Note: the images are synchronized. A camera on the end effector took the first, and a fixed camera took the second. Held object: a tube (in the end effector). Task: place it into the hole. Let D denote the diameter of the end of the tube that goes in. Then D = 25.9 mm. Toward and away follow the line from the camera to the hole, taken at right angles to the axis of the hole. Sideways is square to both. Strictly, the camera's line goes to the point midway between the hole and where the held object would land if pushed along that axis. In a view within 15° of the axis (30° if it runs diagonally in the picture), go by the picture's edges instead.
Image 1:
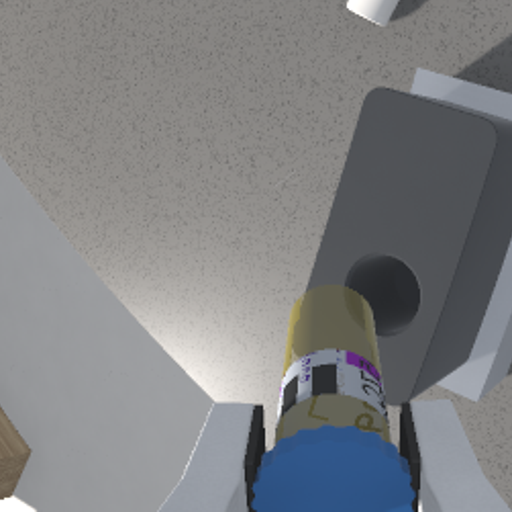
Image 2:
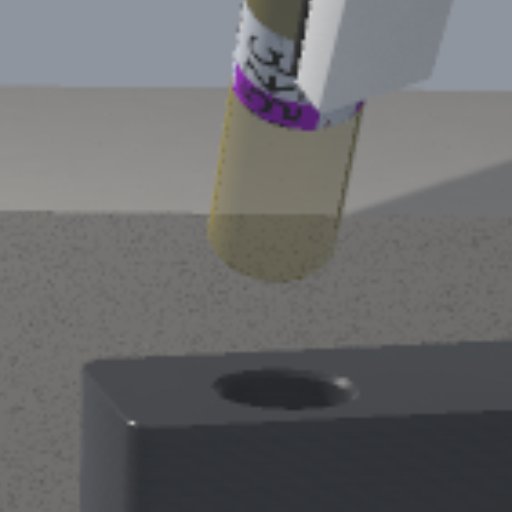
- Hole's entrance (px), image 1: (382, 294)
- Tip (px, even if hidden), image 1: (331, 320)
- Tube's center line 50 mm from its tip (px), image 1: (332, 406)
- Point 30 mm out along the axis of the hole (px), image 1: (338, 309)
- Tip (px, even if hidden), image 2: (271, 237)
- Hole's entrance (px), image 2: (285, 388)
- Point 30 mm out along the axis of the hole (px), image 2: (290, 246)
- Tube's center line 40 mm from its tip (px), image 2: (297, 94)
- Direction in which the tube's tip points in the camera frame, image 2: [-0.02, 0.64, 0.77]
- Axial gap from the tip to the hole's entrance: 31.9 mm
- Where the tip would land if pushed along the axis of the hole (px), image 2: (266, 389)
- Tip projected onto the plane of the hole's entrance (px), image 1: (378, 304)
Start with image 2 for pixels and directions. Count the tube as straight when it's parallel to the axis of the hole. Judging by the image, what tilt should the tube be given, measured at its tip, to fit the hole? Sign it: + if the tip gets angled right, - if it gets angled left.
6°
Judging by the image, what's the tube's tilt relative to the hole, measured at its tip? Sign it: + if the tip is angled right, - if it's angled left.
-6°
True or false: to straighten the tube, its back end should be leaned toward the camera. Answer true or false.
false
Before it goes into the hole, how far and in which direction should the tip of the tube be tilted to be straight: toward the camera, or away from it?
33° toward the camera
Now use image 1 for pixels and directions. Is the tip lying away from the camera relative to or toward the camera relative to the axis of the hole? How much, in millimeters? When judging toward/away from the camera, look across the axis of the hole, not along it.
Away, 2.7 mm
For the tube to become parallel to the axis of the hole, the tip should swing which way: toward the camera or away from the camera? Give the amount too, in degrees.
Toward, 24°
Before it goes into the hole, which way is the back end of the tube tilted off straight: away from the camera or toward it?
The back end is tilted 24° toward the camera.
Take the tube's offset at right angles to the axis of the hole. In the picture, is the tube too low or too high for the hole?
It's too low in the picture.
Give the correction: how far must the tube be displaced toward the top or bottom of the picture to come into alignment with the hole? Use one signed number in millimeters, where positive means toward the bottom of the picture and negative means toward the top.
-2.9 mm
